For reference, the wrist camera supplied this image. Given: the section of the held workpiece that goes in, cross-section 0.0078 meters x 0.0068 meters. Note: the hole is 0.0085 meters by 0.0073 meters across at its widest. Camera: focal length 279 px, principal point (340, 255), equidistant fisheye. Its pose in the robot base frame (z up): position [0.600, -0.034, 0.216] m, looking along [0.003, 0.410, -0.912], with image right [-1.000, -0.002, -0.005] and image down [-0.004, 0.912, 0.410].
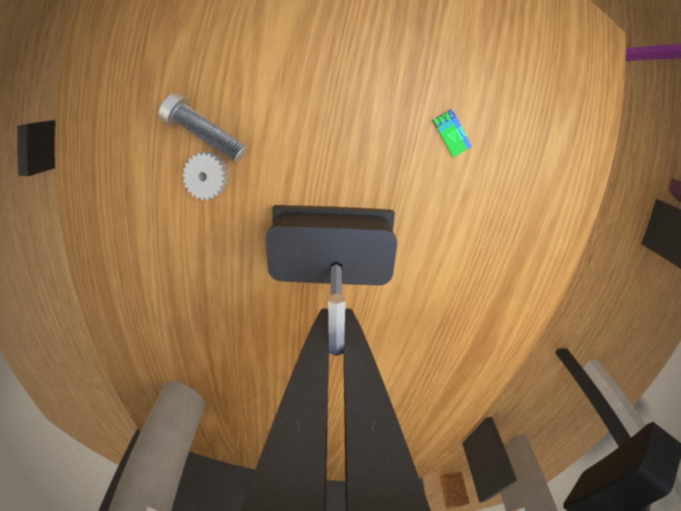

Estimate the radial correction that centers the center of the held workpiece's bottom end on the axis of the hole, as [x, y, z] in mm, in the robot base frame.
[0.0, 0.0, 0.0]
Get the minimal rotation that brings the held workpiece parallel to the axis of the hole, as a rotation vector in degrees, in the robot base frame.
[1, 1, 0]
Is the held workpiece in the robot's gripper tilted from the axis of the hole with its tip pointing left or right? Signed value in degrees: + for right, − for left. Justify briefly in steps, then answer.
Tip at (336, 269)
50 mm back along its center line: (336, 314)
If it were straight, that would be at (334, 312)
The difference has a component of 1.9 px right
At about 1.91 px/mm, that's 1.9 / 1.91 = 1.0 mm
Its rear end leans asin(1.0 / 50) = 1° that way, so its tip points left
Answer: -1
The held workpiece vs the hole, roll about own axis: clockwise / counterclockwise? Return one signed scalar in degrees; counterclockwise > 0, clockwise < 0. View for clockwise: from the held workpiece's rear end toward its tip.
+2
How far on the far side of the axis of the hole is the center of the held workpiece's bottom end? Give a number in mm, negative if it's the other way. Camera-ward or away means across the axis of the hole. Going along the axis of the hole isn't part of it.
0.0
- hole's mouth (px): (336, 267)
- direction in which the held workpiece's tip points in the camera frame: [-0.01, -0.43, 0.90]
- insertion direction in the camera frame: [0.00, -0.41, 0.91]
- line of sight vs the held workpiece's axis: 28°
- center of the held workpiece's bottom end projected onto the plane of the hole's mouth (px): (336, 267)
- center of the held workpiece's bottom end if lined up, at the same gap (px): (336, 269)
